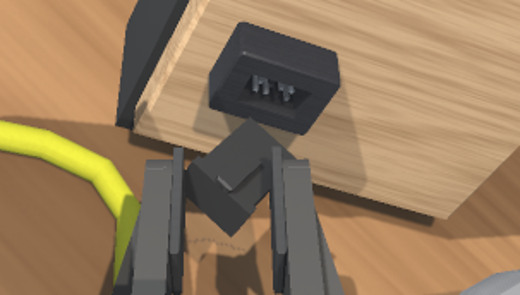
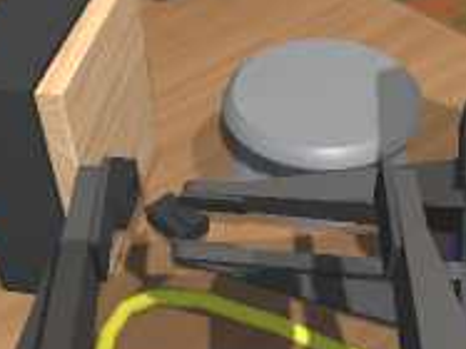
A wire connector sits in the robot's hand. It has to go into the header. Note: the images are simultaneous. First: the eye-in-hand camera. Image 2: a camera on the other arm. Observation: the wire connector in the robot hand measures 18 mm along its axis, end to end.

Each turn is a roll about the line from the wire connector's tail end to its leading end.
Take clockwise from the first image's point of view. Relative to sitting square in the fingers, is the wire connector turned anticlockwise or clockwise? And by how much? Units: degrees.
clockwise, 31°

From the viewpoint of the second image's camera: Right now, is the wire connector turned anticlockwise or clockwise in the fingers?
clockwise

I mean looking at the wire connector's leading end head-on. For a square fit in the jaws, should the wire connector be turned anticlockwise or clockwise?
clockwise
